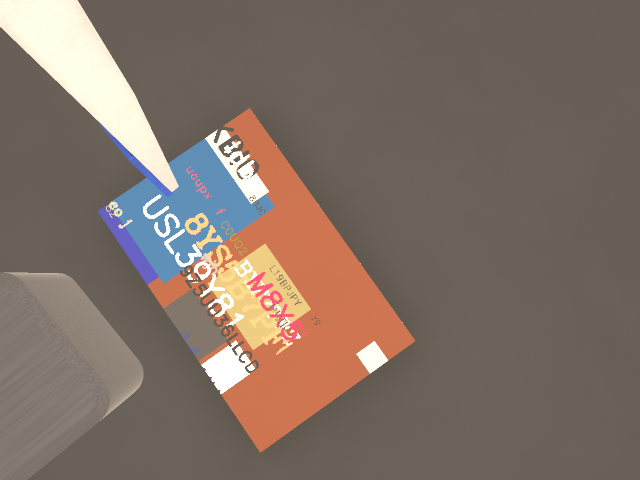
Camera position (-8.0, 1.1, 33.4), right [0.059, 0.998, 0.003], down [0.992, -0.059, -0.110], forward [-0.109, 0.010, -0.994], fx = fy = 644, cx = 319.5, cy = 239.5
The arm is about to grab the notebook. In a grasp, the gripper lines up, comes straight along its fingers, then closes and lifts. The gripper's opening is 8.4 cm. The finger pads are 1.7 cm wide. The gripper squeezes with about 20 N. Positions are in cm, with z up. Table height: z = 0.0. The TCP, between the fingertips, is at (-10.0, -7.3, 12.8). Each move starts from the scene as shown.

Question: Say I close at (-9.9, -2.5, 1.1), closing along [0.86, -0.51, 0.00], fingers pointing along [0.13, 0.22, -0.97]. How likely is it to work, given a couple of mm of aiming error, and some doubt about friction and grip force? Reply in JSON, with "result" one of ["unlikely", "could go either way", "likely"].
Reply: {"result": "unlikely"}

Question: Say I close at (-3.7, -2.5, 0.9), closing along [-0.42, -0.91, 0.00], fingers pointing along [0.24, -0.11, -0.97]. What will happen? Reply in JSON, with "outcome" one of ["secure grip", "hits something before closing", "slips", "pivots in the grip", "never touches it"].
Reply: {"outcome": "slips"}
